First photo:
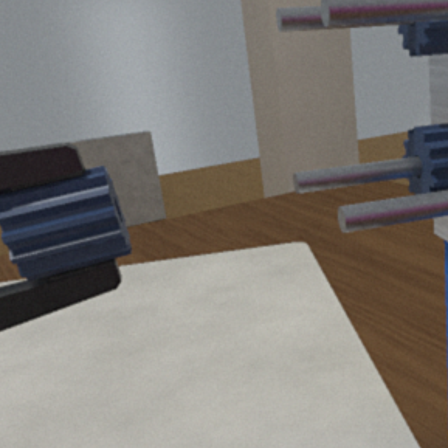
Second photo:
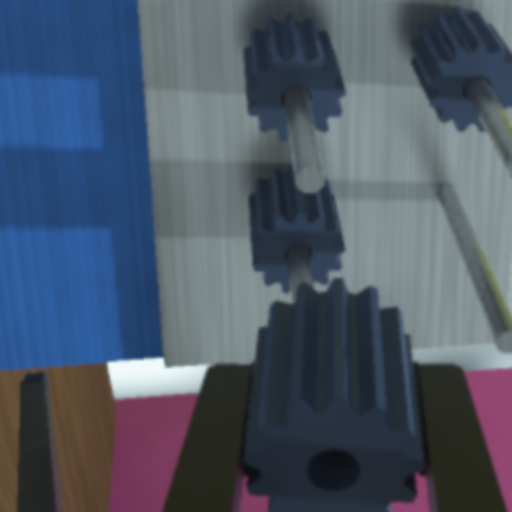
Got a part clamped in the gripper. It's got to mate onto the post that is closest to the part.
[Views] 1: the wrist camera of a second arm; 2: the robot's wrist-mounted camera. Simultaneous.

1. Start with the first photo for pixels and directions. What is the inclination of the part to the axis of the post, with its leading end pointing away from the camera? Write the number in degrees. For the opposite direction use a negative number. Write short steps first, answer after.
If it were straight, the part would be seen about 93° from end-on
It's seen about 95° from end-on
Its tail end leans 95 - 93 = 2° away from the camera, so its leading end points towards the camera
Answer: -2

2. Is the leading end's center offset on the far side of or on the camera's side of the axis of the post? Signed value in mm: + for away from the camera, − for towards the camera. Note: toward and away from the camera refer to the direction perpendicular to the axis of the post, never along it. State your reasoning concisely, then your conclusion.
The first photo: leading end at (118, 210), post at (295, 183)
The second photo: leading end at (333, 342), post at (310, 180)
Let g be the gap along the axis, d the offset away from the first photo's camera, and s the offset downward in the first photo
s ≈ 0.7 mm
In the first photo it looks 43.4 mm out along the axis: 0.98 g + 0.21 d = 43.4
In the second photo it looks 23.3 mm out along the axis: 0.51 g - 0.86 d + 0.07 s = 23.3
Solving: g = 44.4 mm, d = -0.7 mm
Answer: -0.7

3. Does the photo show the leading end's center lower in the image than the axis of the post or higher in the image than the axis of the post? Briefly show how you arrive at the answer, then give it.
Leading end at (118, 210), post at (295, 183)
Gap along the axis ≈ 44.5 mm
Pushed straight on, it lands at (296, 185)
Its miss has a component of 2.7 px down in the image
Scale that way ≈ 3.8 px/mm
Offset = 2.7 / 3.8 = 0.7 mm
Answer: lower

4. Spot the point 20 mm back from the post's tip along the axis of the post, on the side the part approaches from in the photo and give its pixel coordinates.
(219, 193)

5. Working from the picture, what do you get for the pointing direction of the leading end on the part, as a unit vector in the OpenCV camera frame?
[0.92, -0.27, 0.27]

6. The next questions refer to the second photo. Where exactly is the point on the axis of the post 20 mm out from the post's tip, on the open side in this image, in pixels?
(320, 241)

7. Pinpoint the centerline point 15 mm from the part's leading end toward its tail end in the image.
(333, 418)

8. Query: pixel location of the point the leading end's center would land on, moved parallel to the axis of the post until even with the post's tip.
(307, 183)

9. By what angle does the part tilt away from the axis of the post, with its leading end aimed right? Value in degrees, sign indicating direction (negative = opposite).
6
